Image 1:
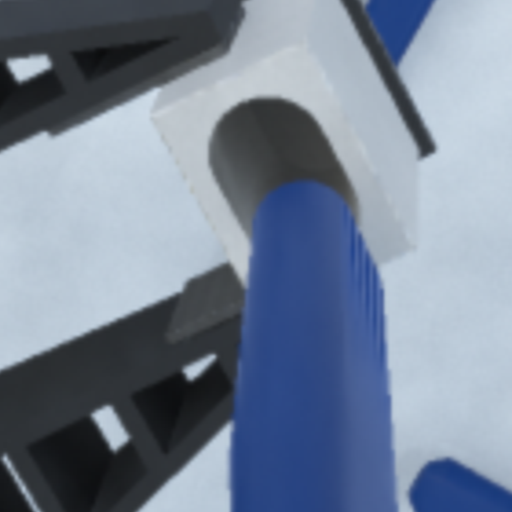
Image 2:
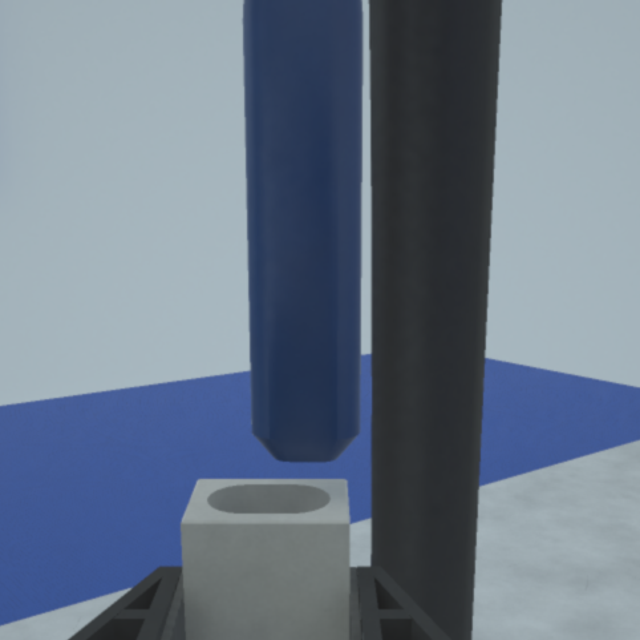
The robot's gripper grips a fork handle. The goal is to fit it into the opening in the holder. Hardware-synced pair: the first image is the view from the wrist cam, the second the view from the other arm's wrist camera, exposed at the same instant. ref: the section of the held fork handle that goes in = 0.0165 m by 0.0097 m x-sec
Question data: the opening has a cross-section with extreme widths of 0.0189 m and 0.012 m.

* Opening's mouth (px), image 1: (284, 184)
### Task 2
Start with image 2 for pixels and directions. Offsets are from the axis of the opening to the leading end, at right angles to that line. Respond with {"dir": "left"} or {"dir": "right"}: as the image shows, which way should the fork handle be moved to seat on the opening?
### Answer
{"dir": "left"}
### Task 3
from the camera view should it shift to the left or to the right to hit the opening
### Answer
to the left
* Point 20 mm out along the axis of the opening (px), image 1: (272, 248)
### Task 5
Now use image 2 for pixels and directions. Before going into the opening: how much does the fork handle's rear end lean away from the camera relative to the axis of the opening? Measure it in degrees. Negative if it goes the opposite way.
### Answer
2.5
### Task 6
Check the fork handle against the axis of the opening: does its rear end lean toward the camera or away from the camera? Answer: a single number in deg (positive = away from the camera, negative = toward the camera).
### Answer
2.5
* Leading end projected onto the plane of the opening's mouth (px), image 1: (321, 227)
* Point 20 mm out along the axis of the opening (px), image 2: (266, 371)
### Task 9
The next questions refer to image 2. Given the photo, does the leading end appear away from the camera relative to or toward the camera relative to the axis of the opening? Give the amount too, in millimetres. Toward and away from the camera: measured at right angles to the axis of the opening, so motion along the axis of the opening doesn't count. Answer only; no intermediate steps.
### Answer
Away, 0.9 mm
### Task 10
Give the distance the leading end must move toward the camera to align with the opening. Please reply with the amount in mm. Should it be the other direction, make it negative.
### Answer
0.9
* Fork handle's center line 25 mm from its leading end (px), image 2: (304, 291)
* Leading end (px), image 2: (305, 456)
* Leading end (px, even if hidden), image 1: (318, 248)
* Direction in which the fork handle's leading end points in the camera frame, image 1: [-0.07, -0.29, 0.96]
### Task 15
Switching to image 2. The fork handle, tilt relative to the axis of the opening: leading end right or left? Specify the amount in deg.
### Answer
0.0°
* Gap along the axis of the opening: 6.3 mm
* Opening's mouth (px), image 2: (268, 498)
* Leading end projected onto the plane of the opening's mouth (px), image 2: (306, 495)
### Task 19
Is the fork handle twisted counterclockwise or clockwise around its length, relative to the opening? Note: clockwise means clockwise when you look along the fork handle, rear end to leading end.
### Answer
Clockwise
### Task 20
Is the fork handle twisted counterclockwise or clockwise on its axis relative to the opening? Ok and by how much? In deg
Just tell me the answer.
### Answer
Clockwise, 3.2°
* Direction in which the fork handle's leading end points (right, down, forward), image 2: [0.00, 0.97, 0.22]
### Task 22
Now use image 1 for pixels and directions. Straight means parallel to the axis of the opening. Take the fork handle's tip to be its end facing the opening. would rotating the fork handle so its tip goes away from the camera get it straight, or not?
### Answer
no
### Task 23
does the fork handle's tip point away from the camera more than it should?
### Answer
yes
